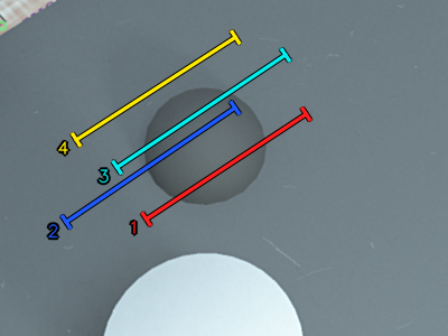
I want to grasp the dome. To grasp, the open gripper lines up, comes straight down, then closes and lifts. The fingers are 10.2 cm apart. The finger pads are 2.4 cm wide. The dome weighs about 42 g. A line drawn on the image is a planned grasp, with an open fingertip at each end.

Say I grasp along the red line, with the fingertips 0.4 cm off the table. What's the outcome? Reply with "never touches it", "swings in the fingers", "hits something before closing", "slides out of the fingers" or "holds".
holds
